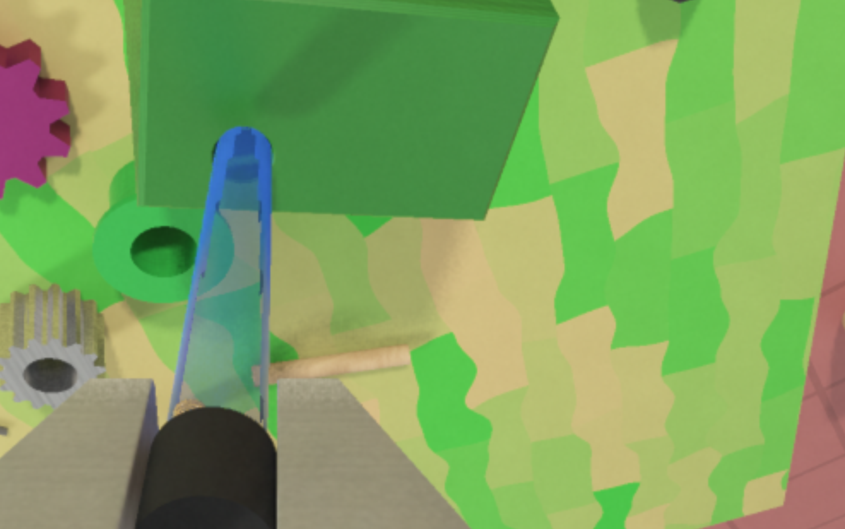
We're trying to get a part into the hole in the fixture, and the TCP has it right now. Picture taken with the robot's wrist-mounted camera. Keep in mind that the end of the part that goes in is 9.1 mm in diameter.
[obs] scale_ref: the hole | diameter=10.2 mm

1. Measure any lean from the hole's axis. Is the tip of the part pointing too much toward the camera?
No

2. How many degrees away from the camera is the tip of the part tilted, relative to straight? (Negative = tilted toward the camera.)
22°

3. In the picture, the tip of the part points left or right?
right

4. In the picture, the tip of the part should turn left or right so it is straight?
left

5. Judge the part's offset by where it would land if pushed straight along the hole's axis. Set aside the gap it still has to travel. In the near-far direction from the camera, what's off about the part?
It's too near the camera.
